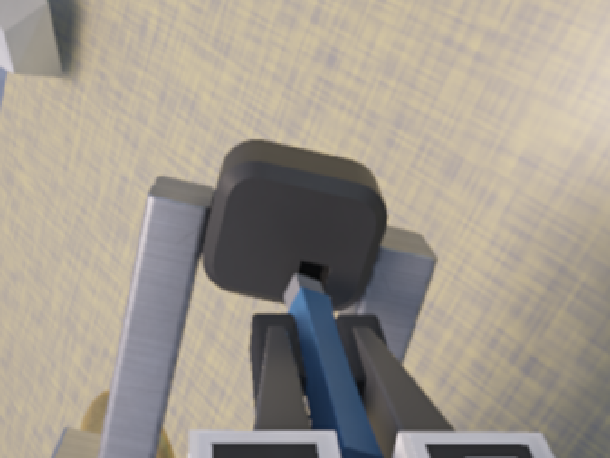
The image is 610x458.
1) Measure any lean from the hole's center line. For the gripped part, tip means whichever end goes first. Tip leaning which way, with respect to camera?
Toward the camera.
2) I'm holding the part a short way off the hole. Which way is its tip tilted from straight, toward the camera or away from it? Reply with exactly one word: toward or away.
toward
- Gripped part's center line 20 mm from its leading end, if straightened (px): (305,346)
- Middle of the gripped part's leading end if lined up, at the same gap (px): (313,284)
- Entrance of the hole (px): (312,277)
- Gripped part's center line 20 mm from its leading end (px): (318,348)
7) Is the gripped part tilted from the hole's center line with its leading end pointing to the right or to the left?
Left
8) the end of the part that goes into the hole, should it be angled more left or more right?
right
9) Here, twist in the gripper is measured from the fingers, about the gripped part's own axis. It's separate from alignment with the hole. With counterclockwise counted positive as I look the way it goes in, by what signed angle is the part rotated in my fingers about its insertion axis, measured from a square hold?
-20°
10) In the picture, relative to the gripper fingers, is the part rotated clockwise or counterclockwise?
It's rotated clockwise.
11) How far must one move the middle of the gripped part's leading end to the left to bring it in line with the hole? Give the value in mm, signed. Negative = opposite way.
-2.1
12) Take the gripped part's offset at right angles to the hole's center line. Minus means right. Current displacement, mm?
2.1 mm
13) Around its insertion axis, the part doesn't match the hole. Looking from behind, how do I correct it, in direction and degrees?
Counter-clockwise by 11°
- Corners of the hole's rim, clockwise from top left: (301,260), (330,267), (322,292), (294,286)
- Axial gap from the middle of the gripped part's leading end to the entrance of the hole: 3.1 mm
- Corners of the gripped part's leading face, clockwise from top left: (295,272), (320,281), (308,303), (283,295)
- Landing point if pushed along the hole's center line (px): (301,280)
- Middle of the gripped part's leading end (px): (301,288)
